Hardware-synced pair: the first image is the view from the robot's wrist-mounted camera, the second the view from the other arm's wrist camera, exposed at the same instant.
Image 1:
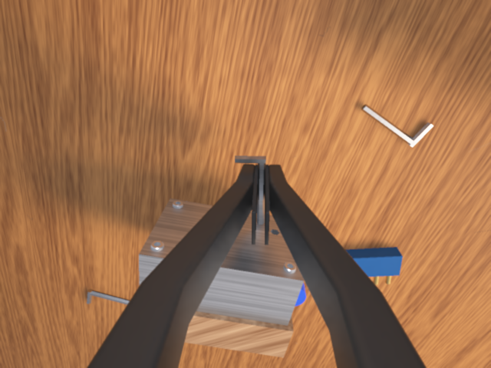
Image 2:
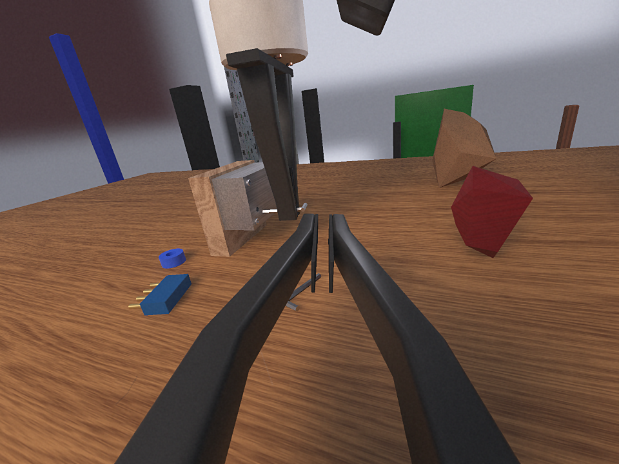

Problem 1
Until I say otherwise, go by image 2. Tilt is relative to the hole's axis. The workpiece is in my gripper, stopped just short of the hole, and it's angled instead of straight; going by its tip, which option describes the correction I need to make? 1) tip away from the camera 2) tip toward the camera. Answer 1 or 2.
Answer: 1
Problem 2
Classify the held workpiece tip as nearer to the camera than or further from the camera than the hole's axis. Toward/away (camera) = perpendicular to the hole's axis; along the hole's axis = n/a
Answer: further
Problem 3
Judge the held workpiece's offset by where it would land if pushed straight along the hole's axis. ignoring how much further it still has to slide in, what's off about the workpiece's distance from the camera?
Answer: it's too far
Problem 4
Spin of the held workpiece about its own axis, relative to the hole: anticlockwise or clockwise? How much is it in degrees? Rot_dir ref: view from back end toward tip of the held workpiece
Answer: Hard to tell from this view: probably between 38° clockwise and 14° anticlockwise. I'd look again from closer, or from another side.
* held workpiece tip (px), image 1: (260, 223)
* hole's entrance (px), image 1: (274, 232)
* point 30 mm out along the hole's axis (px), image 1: (289, 178)
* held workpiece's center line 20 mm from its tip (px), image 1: (261, 188)
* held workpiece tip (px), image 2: (263, 211)
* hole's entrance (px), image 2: (257, 209)
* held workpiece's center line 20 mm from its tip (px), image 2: (286, 210)
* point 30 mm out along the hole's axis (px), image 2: (291, 208)
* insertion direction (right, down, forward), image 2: [-0.94, -0.02, 0.34]
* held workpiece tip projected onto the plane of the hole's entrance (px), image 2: (262, 211)
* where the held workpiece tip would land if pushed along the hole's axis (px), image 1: (260, 223)
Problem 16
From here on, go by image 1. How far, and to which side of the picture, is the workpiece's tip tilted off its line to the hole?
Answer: 10° to the right
